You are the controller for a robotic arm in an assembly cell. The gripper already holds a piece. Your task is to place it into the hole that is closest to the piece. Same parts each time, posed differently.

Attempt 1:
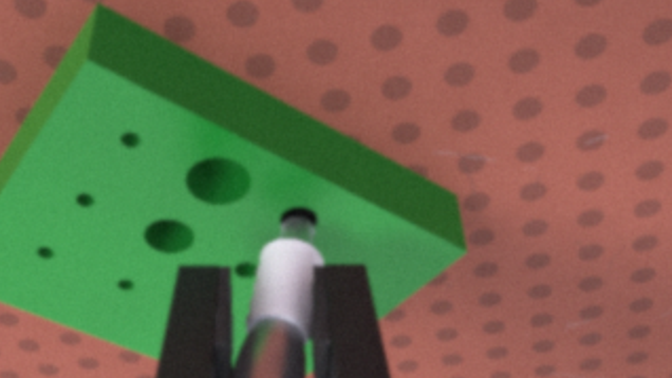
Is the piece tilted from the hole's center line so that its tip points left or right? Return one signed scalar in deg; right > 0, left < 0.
9.2
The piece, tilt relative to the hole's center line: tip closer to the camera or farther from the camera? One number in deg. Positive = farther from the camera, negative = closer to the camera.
3.4
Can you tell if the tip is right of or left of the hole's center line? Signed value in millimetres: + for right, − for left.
-0.1
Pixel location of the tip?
(298, 228)
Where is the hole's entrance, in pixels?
(298, 219)
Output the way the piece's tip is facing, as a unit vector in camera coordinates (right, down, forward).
[0.17, -0.73, 0.66]

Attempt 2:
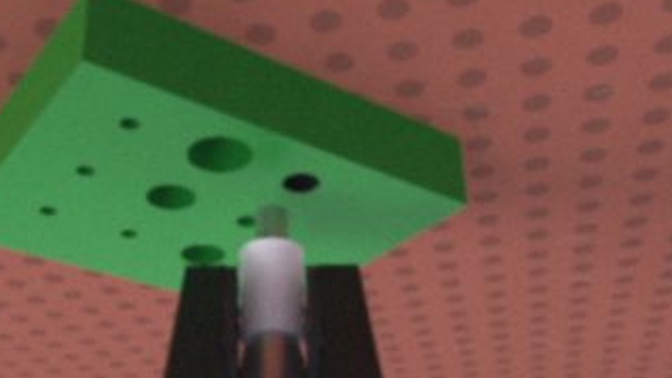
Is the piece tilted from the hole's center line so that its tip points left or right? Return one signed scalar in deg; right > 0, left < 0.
0.5
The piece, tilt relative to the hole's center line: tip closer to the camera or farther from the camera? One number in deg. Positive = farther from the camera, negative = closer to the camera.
2.9
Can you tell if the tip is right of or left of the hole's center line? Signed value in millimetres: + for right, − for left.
-5.9
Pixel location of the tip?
(271, 213)
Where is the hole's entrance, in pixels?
(300, 183)
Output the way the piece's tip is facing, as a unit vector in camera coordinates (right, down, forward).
[0.01, -0.88, 0.47]

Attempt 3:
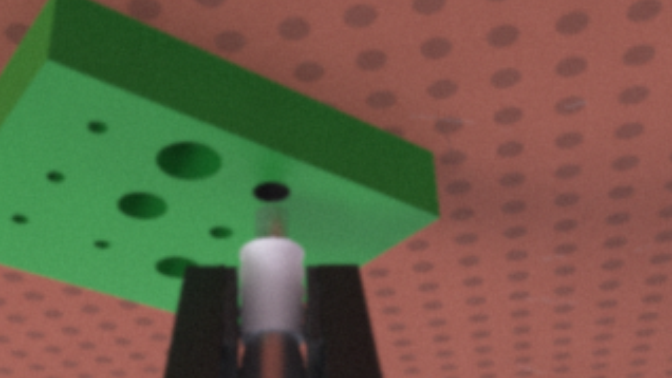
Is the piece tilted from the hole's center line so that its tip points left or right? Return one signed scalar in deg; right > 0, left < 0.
0.0
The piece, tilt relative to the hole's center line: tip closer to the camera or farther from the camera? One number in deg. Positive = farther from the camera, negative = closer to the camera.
0.0
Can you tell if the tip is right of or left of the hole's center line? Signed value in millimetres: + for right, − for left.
0.0
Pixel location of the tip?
(271, 213)
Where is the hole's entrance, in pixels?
(271, 192)
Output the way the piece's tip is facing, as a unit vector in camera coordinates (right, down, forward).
[0.01, -0.88, 0.47]

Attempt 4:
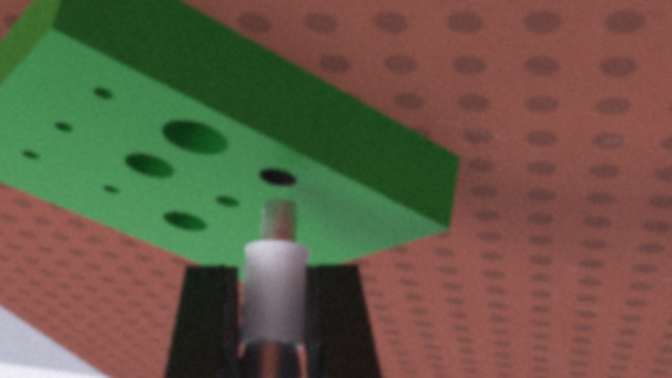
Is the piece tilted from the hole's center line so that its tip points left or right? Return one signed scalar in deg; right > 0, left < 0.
-8.0
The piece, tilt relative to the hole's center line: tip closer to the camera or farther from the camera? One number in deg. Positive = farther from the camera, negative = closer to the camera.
-4.3
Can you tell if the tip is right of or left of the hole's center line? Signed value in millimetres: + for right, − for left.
1.5
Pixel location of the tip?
(280, 204)
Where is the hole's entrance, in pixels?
(277, 177)
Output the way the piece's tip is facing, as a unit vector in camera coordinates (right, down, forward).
[0.07, -0.96, 0.25]

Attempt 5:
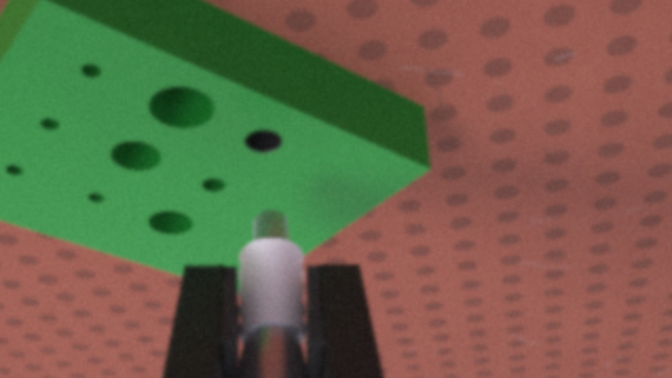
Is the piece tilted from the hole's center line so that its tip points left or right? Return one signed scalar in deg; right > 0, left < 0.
-0.2
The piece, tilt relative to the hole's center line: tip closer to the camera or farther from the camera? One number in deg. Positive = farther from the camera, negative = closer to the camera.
6.9
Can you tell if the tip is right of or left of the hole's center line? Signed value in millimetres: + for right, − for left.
1.4
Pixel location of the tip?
(270, 220)
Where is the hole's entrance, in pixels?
(263, 141)
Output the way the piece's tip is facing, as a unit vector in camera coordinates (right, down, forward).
[0.00, -0.82, 0.58]

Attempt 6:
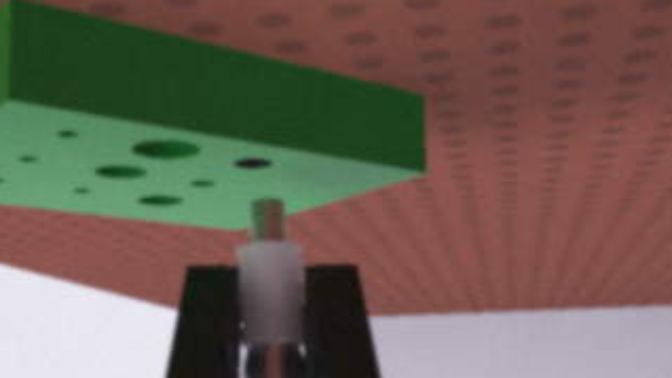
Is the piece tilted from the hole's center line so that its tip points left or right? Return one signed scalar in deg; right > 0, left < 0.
-1.5
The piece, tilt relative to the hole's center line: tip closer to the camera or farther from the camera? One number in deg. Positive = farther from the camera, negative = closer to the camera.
4.2
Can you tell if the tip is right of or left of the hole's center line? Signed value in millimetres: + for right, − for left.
2.6
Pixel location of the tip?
(267, 202)
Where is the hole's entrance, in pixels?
(253, 163)
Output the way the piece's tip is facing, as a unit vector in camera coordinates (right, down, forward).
[-0.04, -0.98, 0.21]

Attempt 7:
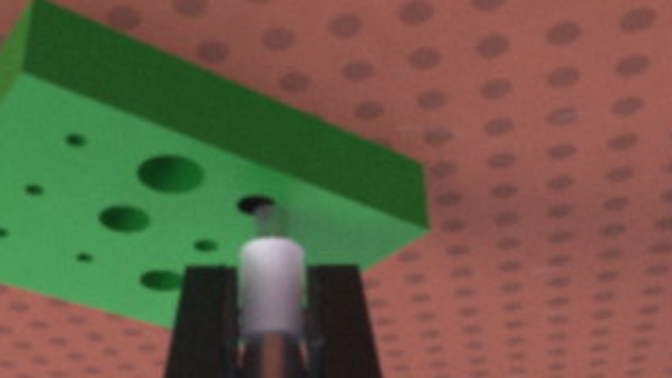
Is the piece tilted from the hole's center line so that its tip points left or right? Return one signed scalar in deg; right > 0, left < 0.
0.0
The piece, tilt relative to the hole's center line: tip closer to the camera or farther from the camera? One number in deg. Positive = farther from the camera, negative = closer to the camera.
0.0
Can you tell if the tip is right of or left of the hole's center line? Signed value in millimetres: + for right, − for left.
3.0
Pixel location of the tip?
(271, 213)
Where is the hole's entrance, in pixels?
(256, 205)
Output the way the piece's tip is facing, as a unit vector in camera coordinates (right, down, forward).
[0.01, -0.88, 0.47]

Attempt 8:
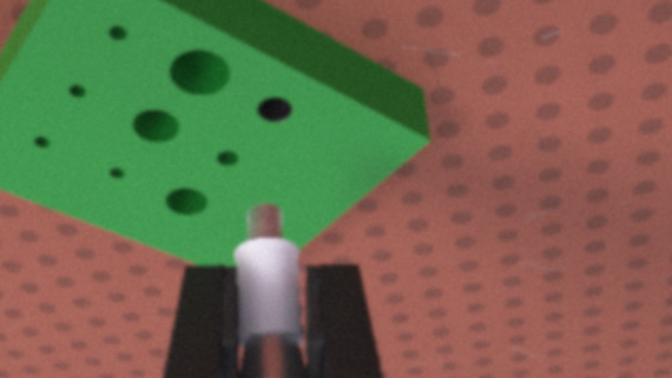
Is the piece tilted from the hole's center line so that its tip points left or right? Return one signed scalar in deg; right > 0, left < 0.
-2.5
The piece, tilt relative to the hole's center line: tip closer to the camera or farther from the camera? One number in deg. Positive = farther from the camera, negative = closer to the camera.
-8.9
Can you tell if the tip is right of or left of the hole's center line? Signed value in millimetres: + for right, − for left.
-2.2
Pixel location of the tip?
(264, 211)
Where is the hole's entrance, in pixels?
(274, 109)
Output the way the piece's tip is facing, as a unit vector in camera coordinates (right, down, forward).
[-0.04, -0.90, 0.44]
